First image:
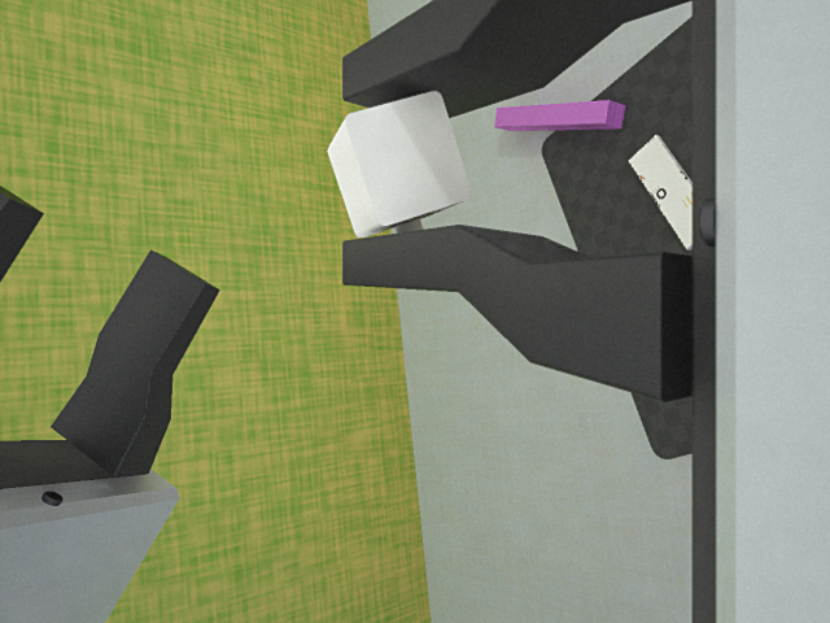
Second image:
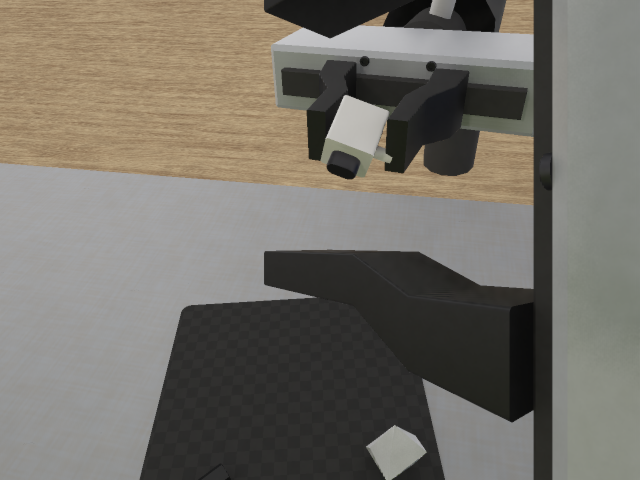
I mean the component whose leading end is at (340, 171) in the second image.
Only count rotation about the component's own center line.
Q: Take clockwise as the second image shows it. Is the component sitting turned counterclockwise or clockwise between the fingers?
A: Clockwise
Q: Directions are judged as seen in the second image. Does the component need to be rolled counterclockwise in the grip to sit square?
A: Yes
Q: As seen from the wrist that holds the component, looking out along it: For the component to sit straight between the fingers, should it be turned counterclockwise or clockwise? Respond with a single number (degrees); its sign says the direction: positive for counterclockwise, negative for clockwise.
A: -19
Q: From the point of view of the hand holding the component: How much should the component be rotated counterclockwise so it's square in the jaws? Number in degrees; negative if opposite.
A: -19
